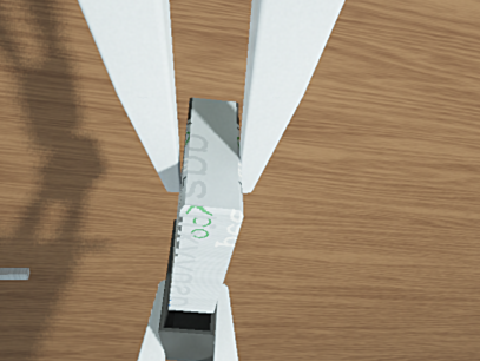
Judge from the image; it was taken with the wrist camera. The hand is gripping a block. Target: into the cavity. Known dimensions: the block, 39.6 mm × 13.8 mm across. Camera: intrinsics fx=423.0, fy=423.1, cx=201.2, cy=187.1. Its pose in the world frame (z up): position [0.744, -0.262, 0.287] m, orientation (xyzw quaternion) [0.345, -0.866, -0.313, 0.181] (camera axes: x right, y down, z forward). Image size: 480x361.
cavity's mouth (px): (192, 272)
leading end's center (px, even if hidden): (193, 257)
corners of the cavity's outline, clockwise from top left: (177, 222), (217, 224), (210, 331), (163, 327)
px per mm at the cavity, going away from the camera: 2.5
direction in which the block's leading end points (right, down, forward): [-0.11, 0.65, 0.76]
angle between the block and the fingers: 8°
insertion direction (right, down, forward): [0.01, 0.59, 0.80]
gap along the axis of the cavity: 13 mm
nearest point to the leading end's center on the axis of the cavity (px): (191, 256)
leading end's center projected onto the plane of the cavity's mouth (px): (194, 273)
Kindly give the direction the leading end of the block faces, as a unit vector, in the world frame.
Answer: [-0.64, 0.76, -0.14]
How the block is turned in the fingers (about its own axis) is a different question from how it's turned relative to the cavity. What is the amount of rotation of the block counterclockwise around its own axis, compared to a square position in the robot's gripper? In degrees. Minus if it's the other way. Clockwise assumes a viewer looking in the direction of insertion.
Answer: -1
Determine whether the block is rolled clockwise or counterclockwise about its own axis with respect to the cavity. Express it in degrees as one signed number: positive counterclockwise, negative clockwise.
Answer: 3
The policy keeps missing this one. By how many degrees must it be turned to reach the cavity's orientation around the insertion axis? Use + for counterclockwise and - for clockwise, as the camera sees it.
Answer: -3°
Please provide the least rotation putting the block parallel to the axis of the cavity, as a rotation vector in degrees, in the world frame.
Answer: [-3, -2, 7]
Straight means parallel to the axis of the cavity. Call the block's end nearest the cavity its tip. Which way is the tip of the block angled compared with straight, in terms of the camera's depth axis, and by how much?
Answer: Toward the camera, 4°
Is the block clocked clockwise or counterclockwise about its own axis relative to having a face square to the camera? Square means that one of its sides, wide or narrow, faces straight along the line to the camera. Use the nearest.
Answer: counterclockwise
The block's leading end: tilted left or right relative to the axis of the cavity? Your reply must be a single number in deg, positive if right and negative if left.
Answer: -7
